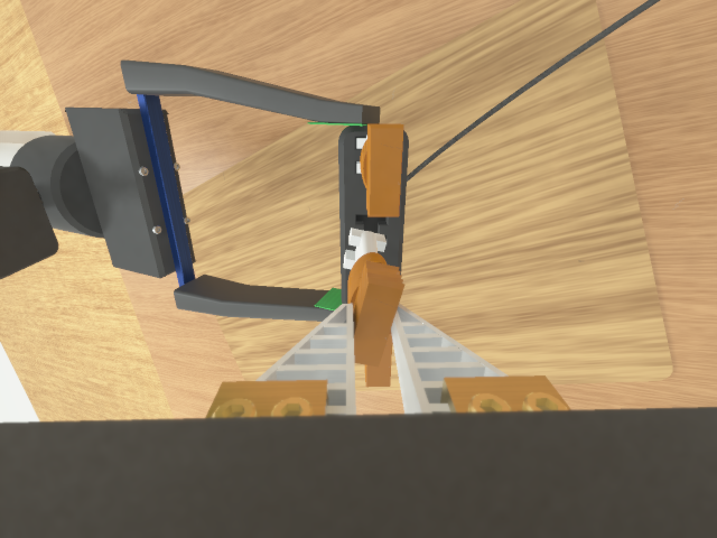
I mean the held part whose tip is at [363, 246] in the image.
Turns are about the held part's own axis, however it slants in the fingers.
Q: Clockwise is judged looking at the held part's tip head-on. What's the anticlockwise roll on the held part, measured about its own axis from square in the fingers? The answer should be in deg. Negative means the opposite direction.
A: 13
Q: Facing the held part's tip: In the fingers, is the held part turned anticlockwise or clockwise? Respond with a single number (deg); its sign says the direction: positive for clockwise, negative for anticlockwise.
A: -13
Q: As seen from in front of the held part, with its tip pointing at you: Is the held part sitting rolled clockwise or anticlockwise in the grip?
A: anticlockwise
